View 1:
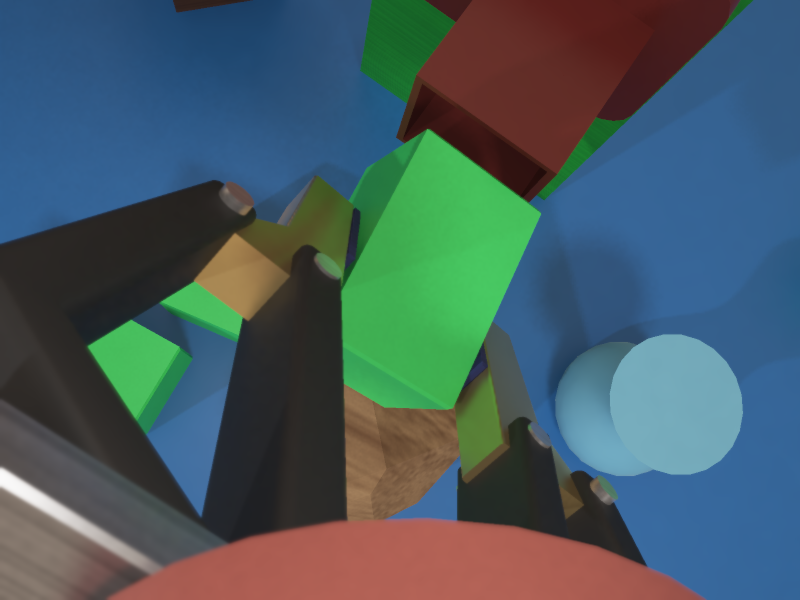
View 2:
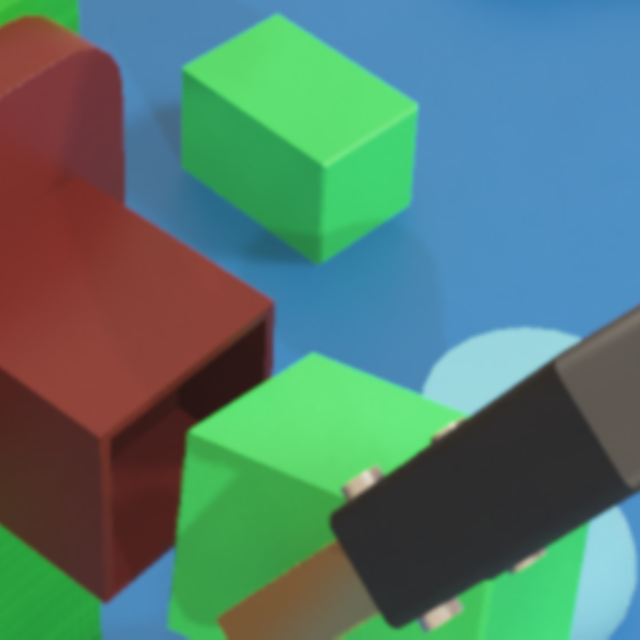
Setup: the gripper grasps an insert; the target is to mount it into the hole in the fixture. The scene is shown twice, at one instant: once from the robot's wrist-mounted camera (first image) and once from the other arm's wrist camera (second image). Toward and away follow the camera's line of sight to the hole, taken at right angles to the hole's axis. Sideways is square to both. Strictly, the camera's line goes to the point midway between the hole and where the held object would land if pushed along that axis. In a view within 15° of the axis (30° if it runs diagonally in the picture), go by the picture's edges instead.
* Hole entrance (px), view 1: (468, 154)
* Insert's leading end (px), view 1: (450, 186)
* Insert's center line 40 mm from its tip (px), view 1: (359, 368)
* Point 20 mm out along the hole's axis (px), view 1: (411, 234)
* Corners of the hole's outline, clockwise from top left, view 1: (422, 83), (547, 172), (508, 213), (402, 139)
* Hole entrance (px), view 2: (190, 453)
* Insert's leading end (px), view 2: (238, 485)
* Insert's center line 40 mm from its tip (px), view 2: (524, 609)
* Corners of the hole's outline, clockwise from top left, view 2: (109, 439), (266, 317), (262, 465), (114, 589)
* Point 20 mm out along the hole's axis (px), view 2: (312, 538)
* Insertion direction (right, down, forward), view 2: [-0.78, -0.42, 0.47]
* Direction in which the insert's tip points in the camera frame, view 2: [-0.86, -0.27, 0.44]
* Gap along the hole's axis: 7.2 mm
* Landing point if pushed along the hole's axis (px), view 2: (195, 455)
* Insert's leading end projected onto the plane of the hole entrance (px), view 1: (471, 158)

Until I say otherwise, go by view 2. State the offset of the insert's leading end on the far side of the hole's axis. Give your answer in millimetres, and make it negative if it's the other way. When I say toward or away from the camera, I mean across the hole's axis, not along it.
1.4

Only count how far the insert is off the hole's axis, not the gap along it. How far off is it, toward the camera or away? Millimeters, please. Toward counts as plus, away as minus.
-1.4 mm

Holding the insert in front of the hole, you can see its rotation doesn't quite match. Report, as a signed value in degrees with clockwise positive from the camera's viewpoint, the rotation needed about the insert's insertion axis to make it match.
-17 degrees

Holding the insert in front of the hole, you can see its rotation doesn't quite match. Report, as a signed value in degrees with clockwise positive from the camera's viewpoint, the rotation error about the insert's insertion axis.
+17 degrees

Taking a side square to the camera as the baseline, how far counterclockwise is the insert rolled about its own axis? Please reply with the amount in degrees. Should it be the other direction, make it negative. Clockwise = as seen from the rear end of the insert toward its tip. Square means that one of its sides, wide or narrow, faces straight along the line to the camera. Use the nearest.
35

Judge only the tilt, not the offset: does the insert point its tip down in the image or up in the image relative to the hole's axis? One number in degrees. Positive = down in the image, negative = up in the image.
10

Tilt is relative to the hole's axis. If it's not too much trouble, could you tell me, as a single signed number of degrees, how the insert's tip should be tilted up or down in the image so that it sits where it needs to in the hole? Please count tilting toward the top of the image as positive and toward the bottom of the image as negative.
+10°

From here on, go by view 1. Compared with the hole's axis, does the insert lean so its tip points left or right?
Left

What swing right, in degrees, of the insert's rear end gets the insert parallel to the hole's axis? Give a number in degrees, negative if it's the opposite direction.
-8
